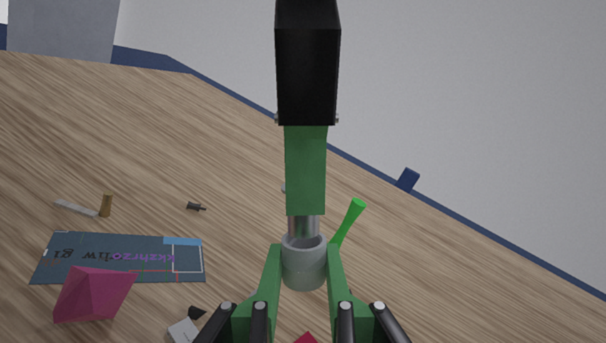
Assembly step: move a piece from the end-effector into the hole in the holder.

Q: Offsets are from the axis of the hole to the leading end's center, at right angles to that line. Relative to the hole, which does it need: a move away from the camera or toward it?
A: toward
